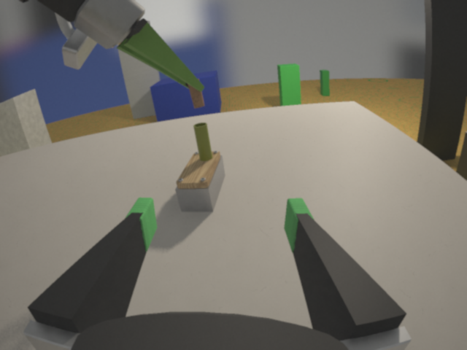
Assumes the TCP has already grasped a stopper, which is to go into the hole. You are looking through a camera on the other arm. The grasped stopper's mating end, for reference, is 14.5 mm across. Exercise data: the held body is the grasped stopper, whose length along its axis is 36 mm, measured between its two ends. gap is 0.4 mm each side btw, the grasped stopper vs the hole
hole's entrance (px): x=200, y=124
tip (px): x=199, y=106
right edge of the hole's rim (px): x=205, y=123
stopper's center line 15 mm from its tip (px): x=196, y=95
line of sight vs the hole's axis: 73 deg
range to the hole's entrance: 34.7 cm
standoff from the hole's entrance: 23.4 mm
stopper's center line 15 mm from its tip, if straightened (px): x=197, y=95
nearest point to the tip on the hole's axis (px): x=197, y=107
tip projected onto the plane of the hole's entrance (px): x=202, y=124

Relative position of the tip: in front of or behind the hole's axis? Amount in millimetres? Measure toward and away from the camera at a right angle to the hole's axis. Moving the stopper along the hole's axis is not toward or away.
Can't tell exactly from this view: somewhere between 6.0 mm in front and 13.0 mm behind. A closer look or another angle would help.

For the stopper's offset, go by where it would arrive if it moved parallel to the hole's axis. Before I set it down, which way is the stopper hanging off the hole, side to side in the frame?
Right

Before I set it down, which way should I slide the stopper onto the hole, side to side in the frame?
Left

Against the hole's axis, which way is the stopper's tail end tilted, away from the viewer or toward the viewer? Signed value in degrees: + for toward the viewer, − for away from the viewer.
-7
